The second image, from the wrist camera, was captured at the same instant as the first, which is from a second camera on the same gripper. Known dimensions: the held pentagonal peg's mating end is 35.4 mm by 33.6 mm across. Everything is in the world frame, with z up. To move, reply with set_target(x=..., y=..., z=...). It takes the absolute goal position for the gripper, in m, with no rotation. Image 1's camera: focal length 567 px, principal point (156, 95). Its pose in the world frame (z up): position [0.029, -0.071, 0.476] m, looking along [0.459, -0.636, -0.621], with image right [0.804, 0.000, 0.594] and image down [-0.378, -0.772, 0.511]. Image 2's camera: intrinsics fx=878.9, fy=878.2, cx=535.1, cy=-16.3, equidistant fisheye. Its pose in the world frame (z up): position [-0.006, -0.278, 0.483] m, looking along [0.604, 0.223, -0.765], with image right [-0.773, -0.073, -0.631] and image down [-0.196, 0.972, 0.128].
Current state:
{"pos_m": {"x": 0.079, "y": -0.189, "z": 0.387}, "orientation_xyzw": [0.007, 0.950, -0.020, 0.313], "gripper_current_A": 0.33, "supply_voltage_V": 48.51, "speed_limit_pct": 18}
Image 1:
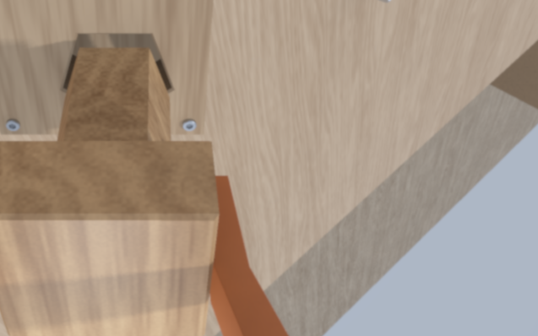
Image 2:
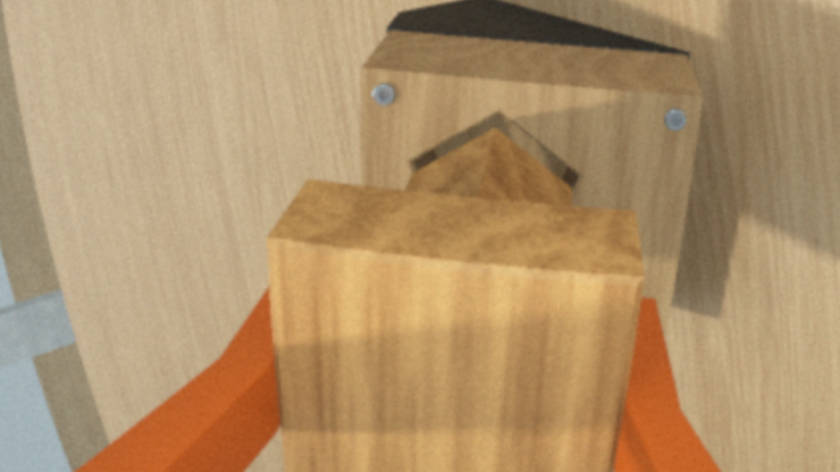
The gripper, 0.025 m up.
set_target(x=0.079, y=-0.189, z=0.412)

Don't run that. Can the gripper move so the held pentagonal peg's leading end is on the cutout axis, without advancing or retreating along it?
set_target(x=0.079, y=-0.189, z=0.387)

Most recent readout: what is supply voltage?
48.51 V
